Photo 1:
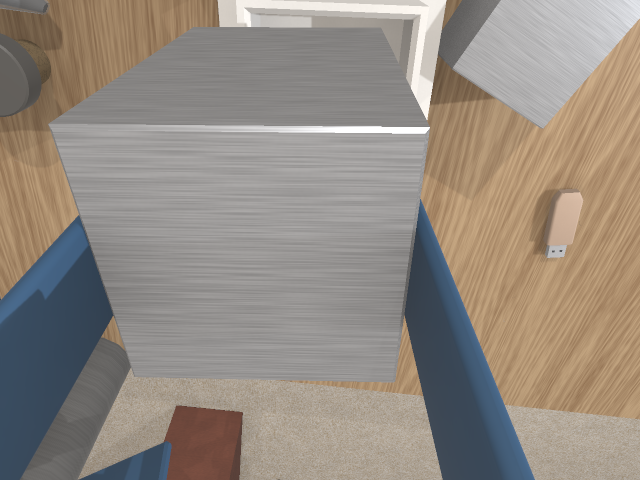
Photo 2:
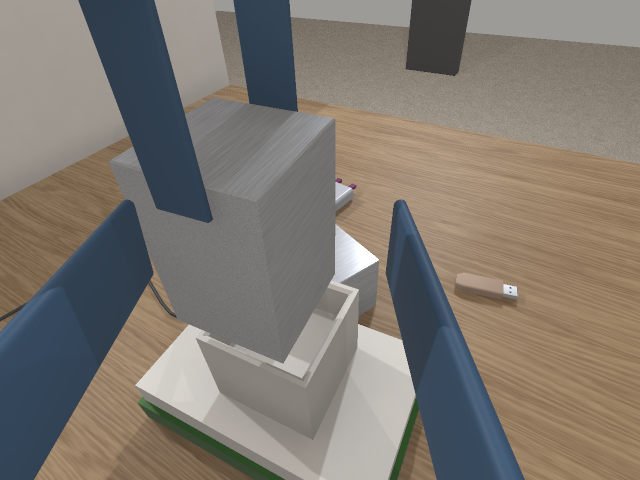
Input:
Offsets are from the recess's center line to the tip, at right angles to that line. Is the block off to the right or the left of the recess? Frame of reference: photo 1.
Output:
It's off to the left.
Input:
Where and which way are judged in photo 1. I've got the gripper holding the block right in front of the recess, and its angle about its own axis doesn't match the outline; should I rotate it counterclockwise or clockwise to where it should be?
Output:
Rotate it 2° clockwise.
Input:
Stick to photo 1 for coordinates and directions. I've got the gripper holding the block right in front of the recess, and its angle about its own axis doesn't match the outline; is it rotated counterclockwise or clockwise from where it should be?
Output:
It's rotated 2° counterclockwise from where it should be.
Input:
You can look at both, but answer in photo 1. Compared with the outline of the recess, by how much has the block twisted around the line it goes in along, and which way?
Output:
Anticlockwise, 2°.
